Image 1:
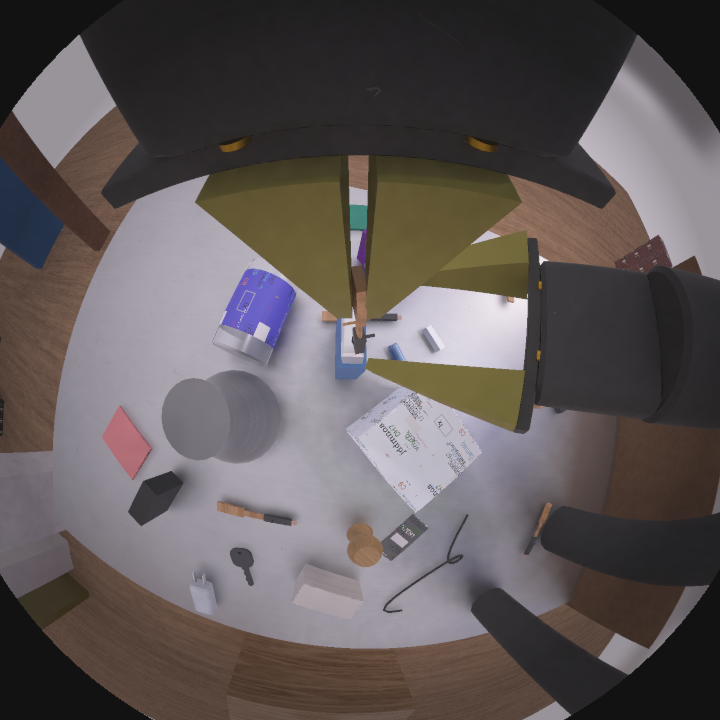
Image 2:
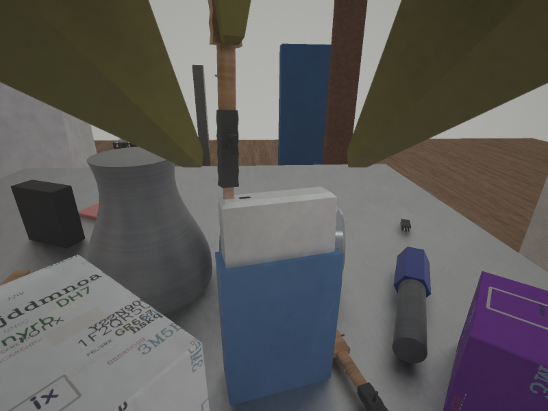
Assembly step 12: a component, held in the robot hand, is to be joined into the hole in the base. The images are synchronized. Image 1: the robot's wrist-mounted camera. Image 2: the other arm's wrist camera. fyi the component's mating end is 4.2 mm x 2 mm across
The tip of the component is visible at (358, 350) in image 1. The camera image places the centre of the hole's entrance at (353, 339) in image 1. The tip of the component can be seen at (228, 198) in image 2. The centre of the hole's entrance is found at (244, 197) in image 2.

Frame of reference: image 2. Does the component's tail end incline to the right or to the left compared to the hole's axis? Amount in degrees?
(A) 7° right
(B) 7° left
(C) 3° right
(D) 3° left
C
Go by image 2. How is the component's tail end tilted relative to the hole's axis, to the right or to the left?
Right
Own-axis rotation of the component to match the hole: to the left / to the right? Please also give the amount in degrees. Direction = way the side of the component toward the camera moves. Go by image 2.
Can't tell exactly from this view: somewhere between 37° left and 2° left. I'd look again from closer, or from another side.
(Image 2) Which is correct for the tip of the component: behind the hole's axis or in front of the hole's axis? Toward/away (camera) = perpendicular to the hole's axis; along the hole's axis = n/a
In front
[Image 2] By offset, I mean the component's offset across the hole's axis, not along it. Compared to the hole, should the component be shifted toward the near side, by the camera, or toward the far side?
Toward the far side, 4.3 mm.
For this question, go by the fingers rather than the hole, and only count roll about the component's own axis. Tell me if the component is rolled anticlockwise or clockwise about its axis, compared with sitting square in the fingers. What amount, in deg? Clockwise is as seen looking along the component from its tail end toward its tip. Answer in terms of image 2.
Unclear from this view: somewhere between 14° clockwise and 21° anticlockwise. I'd look again from closer, or from another side.
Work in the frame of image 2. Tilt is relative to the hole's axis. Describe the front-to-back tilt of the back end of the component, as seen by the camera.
Leaning away from the camera
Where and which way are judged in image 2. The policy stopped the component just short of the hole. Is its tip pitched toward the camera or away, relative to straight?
Its tip is pitched toward the camera.
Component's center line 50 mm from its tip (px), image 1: (359, 319)
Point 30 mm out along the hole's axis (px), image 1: (353, 324)
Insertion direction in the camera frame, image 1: [-0.02, 0.22, 0.98]
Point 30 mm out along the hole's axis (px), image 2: (240, 122)
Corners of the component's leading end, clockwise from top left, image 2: (222, 198), (232, 197), (234, 198), (224, 199)
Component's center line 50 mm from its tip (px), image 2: (226, 61)
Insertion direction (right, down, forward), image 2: [0.02, 0.95, 0.30]
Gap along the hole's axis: 1.2 mm
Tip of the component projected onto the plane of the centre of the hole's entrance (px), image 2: (228, 201)
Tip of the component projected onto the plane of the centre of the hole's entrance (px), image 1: (358, 350)
